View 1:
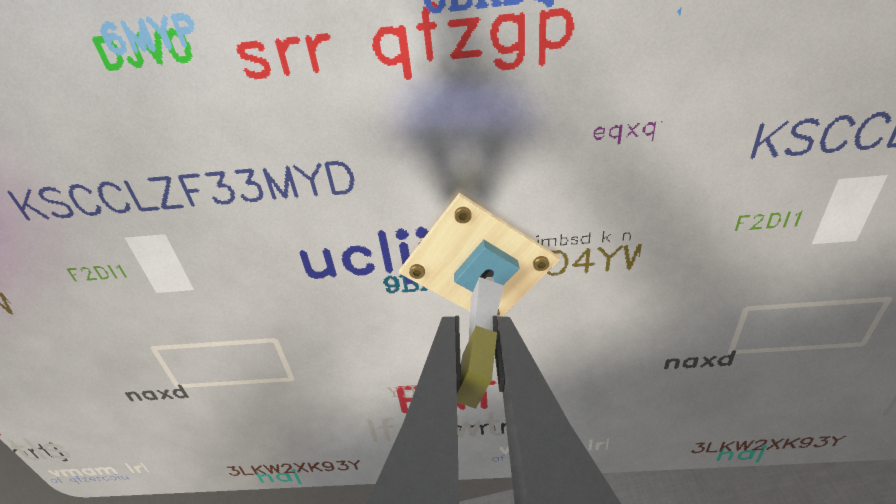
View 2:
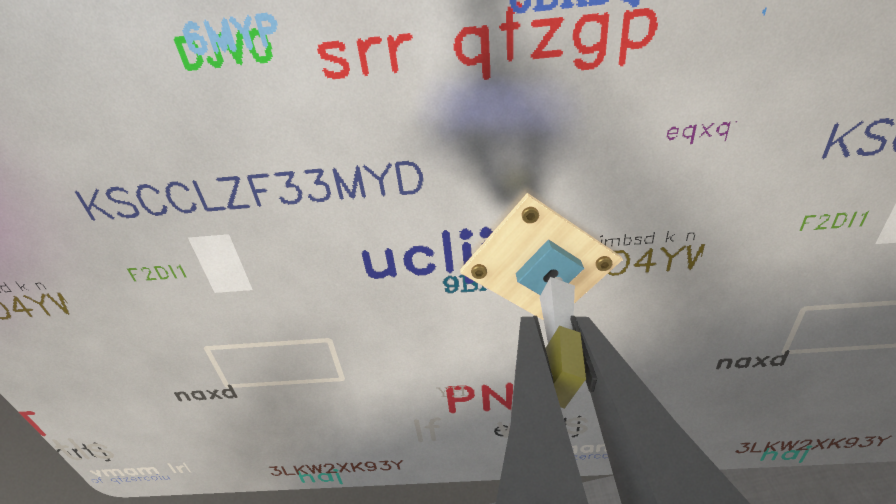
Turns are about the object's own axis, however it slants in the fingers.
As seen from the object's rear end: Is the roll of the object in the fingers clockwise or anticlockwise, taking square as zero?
clockwise
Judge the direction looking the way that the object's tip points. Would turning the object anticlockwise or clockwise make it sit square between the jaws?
anticlockwise
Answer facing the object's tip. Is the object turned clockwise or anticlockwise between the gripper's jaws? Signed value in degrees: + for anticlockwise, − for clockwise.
+17
